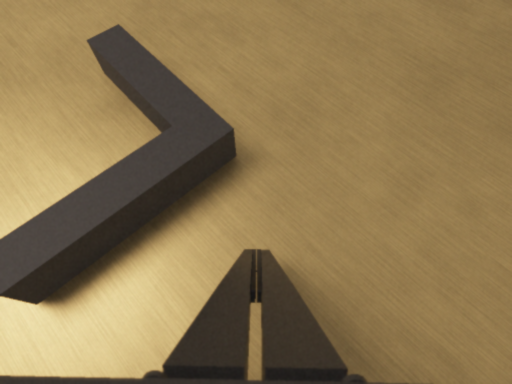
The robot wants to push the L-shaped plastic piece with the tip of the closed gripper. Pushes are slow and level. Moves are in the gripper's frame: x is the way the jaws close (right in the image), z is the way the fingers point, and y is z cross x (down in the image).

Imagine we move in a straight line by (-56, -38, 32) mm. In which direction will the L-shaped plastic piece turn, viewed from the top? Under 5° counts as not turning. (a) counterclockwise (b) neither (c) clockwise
b

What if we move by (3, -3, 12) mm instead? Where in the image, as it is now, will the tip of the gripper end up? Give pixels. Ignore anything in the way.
(262, 237)

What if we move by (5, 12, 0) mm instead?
(268, 277)

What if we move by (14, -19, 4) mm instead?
(288, 211)

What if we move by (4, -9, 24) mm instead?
(265, 218)

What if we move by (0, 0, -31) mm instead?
(256, 289)
